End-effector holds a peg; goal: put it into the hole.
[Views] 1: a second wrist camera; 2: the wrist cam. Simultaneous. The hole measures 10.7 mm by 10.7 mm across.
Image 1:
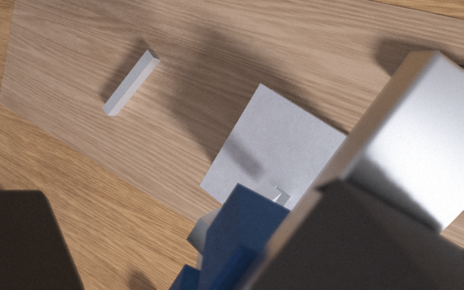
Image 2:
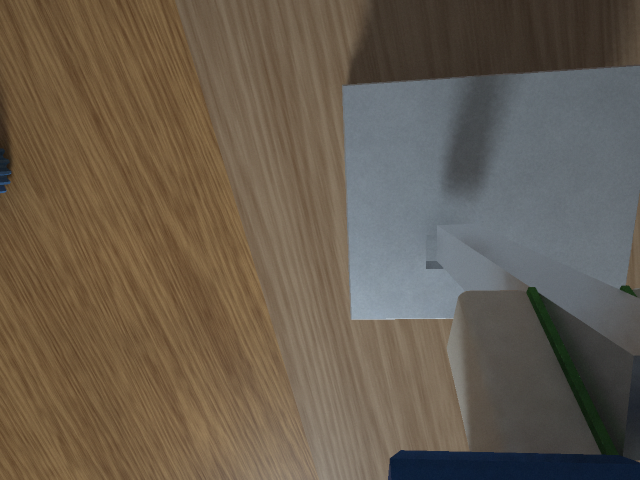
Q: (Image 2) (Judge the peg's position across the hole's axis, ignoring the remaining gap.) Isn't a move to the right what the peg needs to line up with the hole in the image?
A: No
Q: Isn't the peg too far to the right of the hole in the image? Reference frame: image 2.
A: Yes
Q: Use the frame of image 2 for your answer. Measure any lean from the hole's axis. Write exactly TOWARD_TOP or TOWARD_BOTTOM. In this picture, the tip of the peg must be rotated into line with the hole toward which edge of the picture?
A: TOWARD_TOP
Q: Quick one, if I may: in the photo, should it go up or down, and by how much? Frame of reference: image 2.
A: Down, 4.9 mm
